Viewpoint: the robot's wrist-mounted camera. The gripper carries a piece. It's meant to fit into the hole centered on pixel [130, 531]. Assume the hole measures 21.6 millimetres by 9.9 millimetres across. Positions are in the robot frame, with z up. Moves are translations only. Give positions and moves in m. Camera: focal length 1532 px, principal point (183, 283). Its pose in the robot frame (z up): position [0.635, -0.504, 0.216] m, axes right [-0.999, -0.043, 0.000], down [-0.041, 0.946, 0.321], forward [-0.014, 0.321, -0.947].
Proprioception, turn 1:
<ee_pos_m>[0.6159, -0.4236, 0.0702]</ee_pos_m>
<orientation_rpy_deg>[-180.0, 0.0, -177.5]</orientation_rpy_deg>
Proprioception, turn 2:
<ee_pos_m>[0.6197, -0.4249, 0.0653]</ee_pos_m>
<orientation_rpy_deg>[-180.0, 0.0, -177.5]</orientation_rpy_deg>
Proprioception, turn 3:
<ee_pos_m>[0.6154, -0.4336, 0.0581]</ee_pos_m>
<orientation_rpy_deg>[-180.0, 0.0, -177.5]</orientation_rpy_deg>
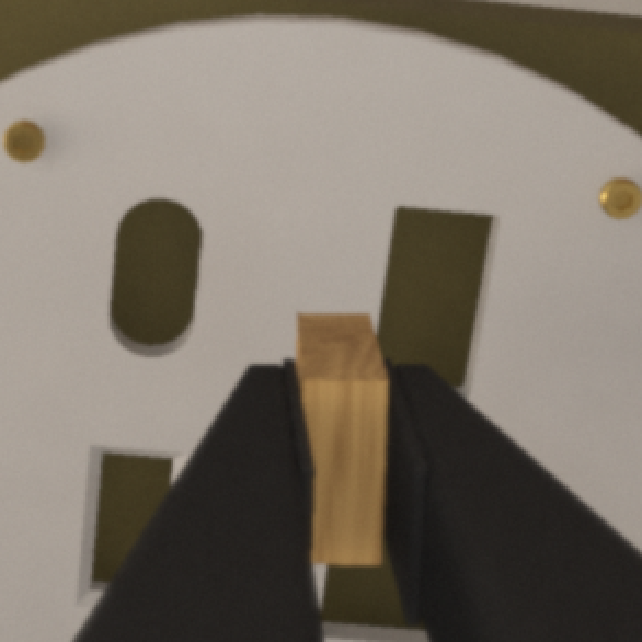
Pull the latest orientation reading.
[-180.0, 0.0, -177.5]
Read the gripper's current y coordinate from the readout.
-0.4336 m
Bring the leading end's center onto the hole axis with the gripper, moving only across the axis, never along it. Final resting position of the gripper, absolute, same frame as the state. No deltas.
[0.6394, -0.4044, 0.0581]
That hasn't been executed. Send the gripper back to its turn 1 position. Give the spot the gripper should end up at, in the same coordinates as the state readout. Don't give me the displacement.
[0.6159, -0.4236, 0.0702]
